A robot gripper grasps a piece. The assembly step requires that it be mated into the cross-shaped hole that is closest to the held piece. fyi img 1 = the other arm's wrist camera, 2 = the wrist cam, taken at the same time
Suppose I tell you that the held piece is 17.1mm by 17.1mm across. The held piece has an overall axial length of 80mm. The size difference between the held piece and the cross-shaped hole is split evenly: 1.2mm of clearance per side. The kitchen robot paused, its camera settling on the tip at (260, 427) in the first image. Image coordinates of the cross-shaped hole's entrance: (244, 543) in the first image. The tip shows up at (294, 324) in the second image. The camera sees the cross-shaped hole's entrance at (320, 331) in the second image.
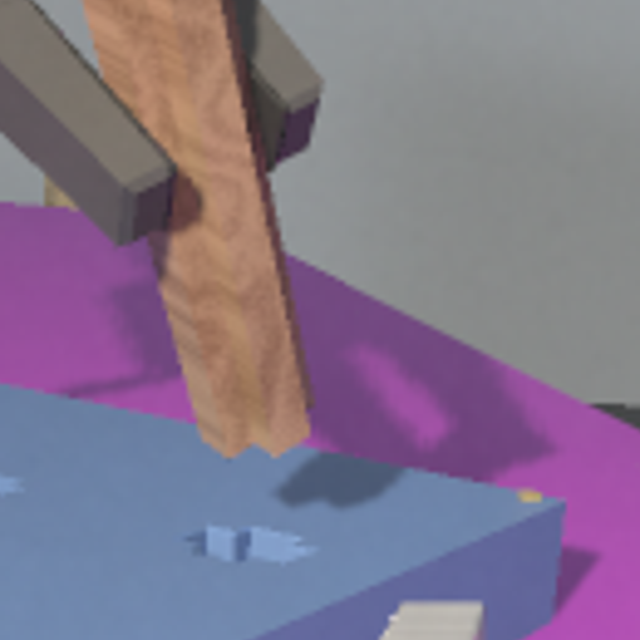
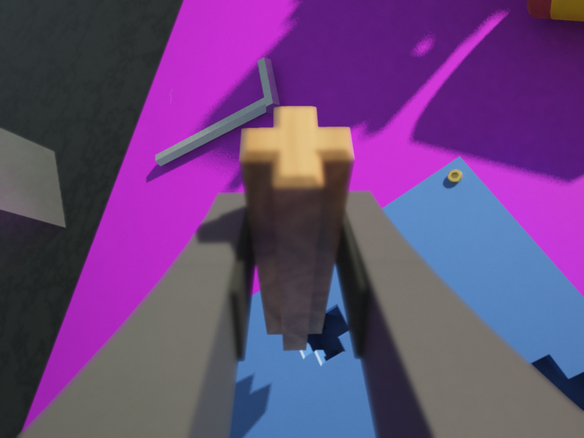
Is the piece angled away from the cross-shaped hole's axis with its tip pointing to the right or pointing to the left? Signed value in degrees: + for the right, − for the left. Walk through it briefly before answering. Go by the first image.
Tip at (260, 427)
50 mm back along its center line: (193, 146)
If it were straight, that would be at (282, 96)
The difference has a component of 82.7 px to the left
At about 7.24 px/mm, that's 82.7 / 7.24 = 11.4 mm
Its rear end leans asin(11.4 / 50) = 13° that way, so its tip points to the right
So: 13
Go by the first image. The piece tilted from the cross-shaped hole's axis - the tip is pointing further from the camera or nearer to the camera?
further
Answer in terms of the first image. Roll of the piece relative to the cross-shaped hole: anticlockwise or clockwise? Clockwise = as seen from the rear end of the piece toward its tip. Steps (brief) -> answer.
Across its tip, its midline runs from (222, 451) to (296, 404)
Matched to the cross-shaped hole, that would run from (236, 457) to (283, 398)
So it's rolled about 22° clockwise
So: clockwise
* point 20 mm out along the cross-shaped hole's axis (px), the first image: (252, 420)
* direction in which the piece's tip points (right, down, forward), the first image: [0.03, 0.68, 0.74]
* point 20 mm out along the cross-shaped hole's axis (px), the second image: (294, 328)
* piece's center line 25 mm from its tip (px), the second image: (294, 291)
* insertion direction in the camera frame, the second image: [0.47, 0.29, 0.84]
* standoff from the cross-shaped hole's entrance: 19.2 mm
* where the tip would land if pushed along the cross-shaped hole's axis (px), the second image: (318, 327)
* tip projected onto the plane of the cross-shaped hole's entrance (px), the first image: (252, 545)
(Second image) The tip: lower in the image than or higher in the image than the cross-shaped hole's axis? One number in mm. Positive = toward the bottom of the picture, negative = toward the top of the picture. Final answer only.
-1.3
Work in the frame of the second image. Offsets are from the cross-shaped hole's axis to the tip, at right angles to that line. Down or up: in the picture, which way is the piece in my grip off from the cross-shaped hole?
up
